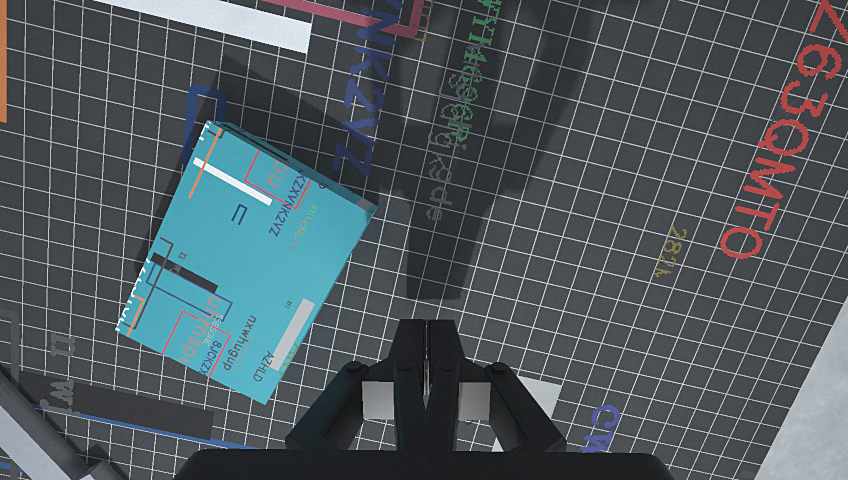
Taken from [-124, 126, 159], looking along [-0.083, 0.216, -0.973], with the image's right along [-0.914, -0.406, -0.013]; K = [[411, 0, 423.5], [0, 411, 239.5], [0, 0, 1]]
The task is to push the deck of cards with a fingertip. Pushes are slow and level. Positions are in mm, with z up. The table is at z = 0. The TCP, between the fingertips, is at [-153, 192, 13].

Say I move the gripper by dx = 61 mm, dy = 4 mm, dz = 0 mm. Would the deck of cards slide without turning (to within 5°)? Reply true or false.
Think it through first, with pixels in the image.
The push goes from [426, 333] to [275, 282].
In the image, it goes mostly left.
The center of mass is at [248, 267]. Projected to the push's height, it's at [243, 270].
The push's line passes through the center of mass.
Pushing left, through the center of mass, slides it with almost no turn.
Answer: true

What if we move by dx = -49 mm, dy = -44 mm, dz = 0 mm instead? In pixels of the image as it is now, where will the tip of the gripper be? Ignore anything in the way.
[593, 285]

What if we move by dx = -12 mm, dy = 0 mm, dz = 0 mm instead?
[455, 345]

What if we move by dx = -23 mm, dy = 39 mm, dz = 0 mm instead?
[440, 433]
